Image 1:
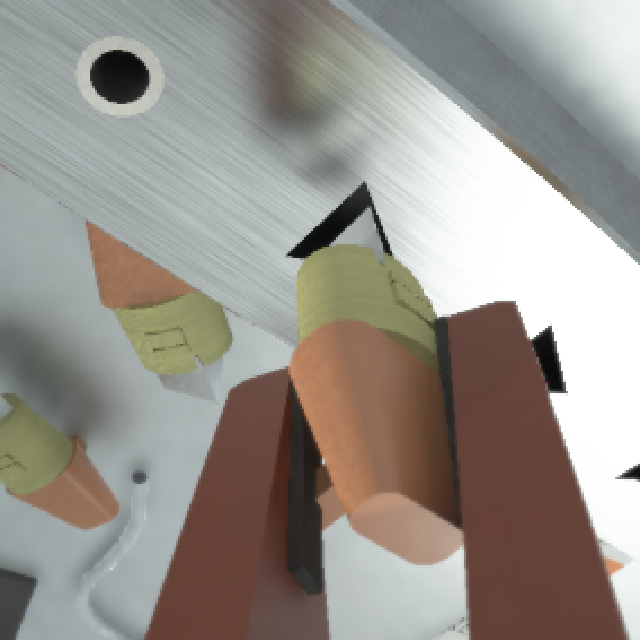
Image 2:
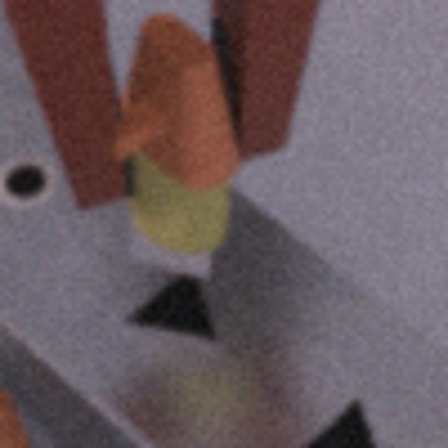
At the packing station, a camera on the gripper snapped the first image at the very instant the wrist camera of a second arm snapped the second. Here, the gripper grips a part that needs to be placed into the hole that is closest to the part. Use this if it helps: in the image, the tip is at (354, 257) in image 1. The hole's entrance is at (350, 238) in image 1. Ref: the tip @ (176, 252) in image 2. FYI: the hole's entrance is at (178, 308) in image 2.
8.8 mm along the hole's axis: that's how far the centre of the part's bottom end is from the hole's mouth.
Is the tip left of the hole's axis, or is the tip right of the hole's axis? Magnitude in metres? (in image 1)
0.0004 m right

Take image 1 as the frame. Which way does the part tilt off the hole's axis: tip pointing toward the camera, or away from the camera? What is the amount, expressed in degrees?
5.3° away

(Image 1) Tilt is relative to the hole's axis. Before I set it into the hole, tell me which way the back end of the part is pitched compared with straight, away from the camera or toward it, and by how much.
Toward the camera by 5.3°

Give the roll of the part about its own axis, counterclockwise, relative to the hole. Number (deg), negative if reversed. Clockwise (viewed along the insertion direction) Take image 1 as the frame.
-2.0

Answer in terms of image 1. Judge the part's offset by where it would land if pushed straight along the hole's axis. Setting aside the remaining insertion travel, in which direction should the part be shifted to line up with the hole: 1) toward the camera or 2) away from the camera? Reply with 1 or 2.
2

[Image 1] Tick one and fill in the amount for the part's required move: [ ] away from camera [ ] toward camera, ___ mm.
Away from camera, 3.8 mm

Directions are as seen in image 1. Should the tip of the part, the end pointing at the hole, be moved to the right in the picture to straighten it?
Yes

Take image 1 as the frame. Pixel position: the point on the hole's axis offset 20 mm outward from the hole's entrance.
(355, 352)

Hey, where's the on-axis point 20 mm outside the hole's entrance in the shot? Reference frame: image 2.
(166, 229)

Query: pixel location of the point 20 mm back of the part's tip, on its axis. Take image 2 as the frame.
(177, 155)

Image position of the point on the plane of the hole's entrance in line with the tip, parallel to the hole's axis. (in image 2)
(181, 286)

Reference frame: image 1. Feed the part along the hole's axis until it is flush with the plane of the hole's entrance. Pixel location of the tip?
(352, 211)

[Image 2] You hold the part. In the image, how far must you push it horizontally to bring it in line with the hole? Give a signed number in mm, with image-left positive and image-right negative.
+0.9 mm

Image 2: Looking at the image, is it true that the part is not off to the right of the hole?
No
